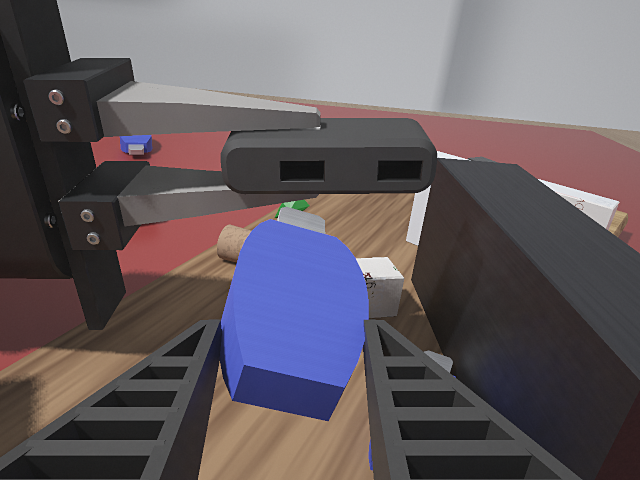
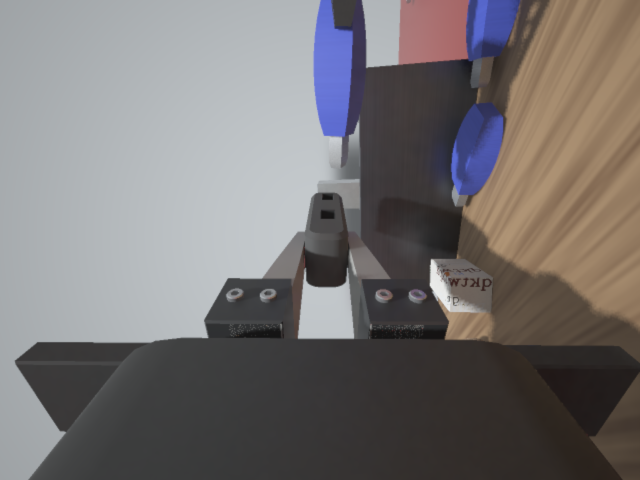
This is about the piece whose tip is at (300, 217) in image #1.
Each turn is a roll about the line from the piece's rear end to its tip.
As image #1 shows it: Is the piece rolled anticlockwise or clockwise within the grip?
Clockwise
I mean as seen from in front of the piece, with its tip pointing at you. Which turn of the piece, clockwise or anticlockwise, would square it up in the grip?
Clockwise
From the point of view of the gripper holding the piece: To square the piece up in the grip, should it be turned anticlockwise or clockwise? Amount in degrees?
18° anticlockwise
